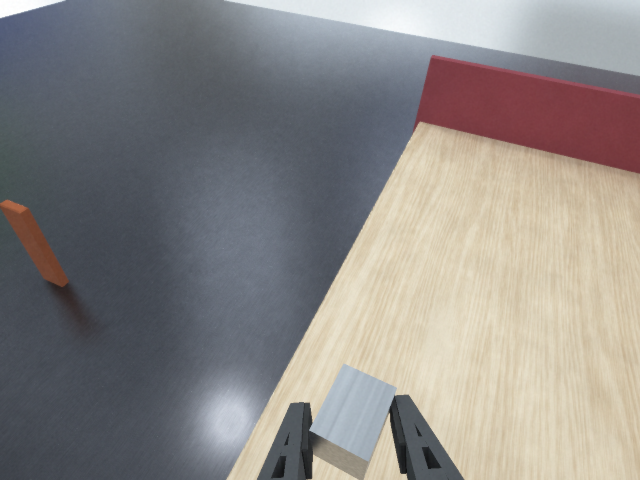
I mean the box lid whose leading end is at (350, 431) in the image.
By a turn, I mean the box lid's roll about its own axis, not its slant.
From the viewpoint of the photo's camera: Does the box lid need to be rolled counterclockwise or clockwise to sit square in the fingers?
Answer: Counterclockwise
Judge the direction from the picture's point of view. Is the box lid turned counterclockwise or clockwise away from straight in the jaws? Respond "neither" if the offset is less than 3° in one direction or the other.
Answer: Clockwise
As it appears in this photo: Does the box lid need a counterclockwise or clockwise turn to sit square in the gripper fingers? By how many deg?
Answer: 29° counterclockwise
